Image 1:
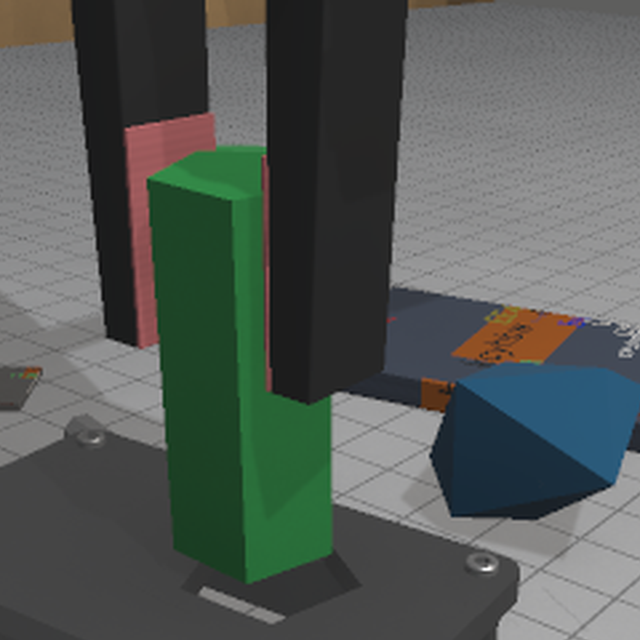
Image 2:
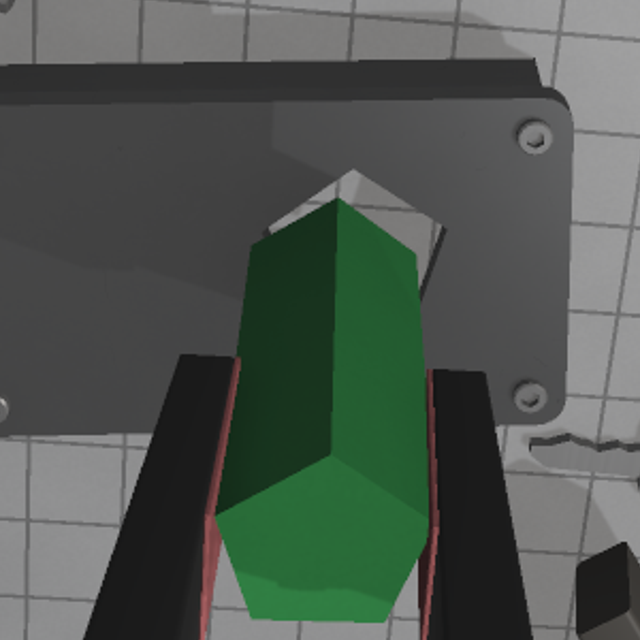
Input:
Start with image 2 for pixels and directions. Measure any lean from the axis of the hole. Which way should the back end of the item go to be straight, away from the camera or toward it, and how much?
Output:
Toward the camera, 3 degrees.
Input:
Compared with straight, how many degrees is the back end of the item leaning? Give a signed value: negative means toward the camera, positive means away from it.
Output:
+3°
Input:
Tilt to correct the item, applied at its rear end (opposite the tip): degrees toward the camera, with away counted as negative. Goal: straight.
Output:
3°
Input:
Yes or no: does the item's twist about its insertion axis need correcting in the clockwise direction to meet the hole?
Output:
No
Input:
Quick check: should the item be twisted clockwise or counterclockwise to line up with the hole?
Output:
counterclockwise
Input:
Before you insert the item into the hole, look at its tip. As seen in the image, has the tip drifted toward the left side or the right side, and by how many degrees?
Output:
The left side, 2 degrees
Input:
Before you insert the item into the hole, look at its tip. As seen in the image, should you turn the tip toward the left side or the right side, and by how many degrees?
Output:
The right side, 2 degrees
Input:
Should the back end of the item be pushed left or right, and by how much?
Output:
Left, 2°
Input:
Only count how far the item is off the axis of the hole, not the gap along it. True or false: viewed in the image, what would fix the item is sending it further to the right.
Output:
True
